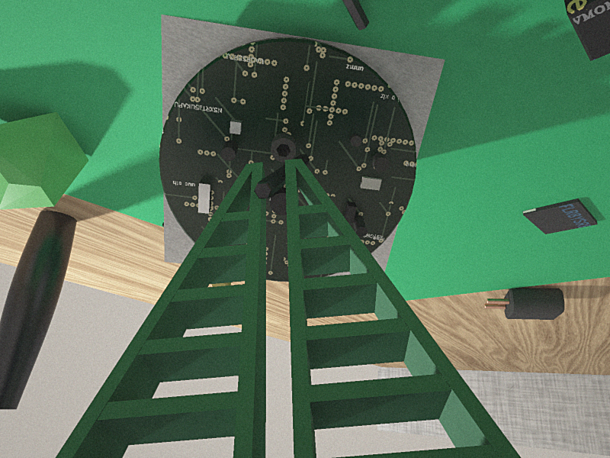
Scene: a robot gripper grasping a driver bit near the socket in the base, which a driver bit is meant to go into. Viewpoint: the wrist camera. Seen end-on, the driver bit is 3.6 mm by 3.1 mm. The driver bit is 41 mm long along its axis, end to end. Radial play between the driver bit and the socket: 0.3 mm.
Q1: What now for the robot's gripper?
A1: Tilt the driver bit's rear end 12° to the right and 11° away from the viewer, pivoting on its tip. Turn it 13° clockwise, as seen from its rear end. Shift the driver bit 5.7 mm to the left and 1.3 mm toward the viewer. Then push it straight in.

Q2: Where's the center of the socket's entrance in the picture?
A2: (283, 150)

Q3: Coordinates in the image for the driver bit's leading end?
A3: (303, 159)

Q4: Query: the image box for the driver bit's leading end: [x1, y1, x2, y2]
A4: [297, 154, 309, 165]

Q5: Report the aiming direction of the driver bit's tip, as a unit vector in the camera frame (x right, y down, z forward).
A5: [0.19, -0.30, 0.94]

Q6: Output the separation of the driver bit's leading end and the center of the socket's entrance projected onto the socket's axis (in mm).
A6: 4.7 mm

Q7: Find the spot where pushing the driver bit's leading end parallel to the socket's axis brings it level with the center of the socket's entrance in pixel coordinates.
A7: (303, 154)

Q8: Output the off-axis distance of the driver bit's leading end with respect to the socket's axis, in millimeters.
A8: 5.8 mm
